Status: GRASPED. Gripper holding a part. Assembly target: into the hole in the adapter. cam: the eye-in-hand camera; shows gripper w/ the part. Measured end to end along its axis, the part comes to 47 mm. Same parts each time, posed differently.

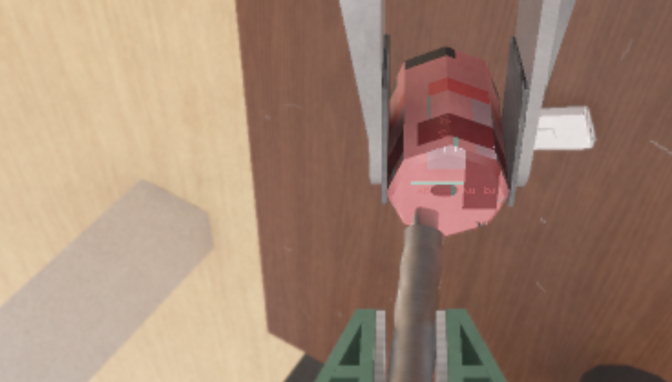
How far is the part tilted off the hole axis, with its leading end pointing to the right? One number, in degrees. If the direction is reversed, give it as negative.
4.2
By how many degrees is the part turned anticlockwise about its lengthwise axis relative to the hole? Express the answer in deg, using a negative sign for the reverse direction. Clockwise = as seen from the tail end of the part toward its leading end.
-10.6
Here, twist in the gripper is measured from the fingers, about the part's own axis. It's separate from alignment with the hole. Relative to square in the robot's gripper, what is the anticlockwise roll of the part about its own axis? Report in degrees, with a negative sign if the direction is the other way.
-10.8
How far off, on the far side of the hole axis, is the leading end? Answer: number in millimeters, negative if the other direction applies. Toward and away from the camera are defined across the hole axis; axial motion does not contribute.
-3.0
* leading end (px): (426,213)

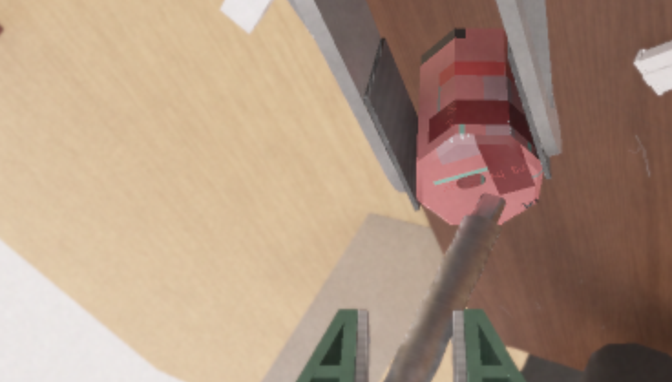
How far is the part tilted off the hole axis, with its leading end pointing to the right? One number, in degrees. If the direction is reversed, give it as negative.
22.4
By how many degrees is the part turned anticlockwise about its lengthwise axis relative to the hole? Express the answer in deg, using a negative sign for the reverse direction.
-16.7
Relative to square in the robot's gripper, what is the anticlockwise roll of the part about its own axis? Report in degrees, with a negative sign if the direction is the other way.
7.6
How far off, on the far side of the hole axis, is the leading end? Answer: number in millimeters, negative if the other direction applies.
0.0
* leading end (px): (493,199)

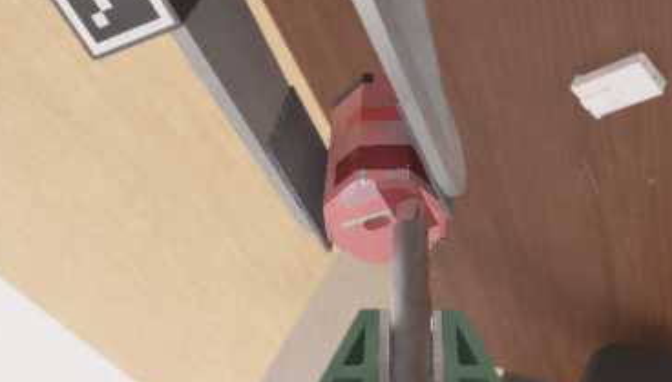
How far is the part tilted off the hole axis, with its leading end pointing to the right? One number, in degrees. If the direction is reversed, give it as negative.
-0.2
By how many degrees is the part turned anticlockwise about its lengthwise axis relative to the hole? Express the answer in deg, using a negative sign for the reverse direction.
0.4
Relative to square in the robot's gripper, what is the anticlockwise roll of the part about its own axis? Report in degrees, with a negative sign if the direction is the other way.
23.8
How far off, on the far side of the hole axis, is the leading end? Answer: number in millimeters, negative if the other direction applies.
-5.3
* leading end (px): (409,204)

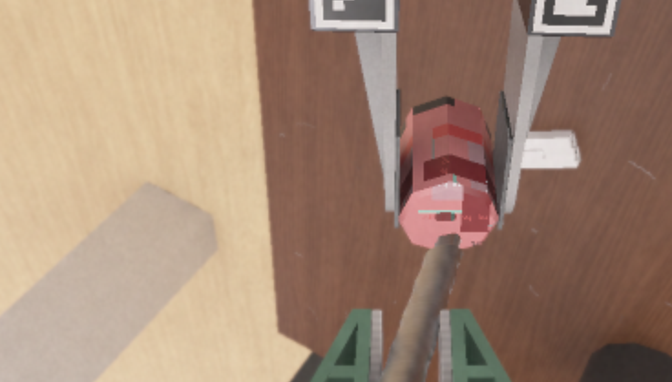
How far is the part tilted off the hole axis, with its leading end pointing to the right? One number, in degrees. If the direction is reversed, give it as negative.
10.6
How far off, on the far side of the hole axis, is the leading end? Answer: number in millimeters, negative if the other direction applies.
-24.5
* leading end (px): (448,239)

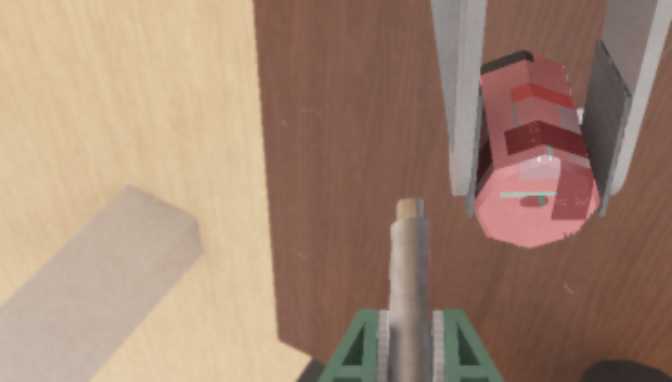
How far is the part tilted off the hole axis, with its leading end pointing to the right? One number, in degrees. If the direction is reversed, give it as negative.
1.8
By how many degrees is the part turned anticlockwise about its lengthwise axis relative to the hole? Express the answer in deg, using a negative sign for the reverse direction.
11.6
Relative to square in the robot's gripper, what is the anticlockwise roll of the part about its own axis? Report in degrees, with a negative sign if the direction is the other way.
11.6
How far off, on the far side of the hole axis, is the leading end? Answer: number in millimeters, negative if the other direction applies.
-5.1
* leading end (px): (410,203)
